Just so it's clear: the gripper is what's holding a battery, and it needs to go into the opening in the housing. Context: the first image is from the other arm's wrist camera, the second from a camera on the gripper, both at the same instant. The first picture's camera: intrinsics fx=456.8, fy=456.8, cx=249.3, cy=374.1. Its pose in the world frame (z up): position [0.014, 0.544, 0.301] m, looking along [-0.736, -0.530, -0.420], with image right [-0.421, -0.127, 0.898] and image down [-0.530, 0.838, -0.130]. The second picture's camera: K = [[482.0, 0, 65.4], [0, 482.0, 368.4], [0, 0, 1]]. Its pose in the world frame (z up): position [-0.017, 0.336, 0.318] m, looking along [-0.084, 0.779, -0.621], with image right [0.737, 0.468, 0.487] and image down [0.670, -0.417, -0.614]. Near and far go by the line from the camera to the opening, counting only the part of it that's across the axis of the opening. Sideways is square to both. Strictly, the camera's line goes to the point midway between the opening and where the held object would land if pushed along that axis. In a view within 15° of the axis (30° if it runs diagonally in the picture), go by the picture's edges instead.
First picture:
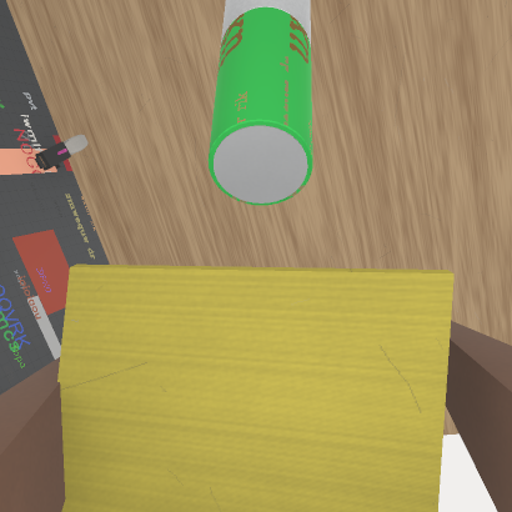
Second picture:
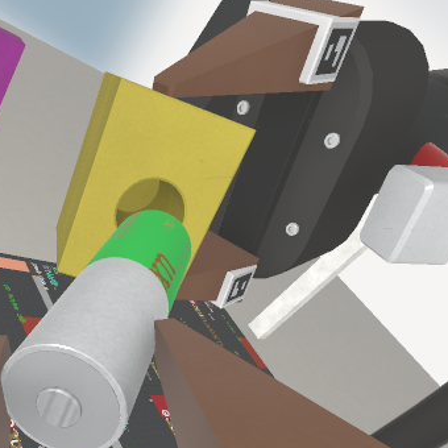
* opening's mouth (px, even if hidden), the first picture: x=255, y=295
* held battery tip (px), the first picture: x=260, y=168
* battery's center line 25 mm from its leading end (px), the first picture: x=264, y=85
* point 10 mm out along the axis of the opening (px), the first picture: x=260, y=243
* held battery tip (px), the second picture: x=151, y=249
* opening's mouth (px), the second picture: x=150, y=216
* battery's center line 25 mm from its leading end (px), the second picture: x=129, y=287
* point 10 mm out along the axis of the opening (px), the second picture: x=156, y=225
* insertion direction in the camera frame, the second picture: [-0.02, -0.55, 0.83]
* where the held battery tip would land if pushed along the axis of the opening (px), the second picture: x=136, y=219
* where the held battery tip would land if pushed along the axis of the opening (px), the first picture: x=248, y=299
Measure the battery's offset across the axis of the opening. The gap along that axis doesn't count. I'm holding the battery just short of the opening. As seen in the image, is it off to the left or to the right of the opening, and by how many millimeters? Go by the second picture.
To the left, 4.2 mm
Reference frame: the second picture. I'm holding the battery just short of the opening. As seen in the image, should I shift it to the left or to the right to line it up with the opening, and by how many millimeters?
To the right, 4.2 mm
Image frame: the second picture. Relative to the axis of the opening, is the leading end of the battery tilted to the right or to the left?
right
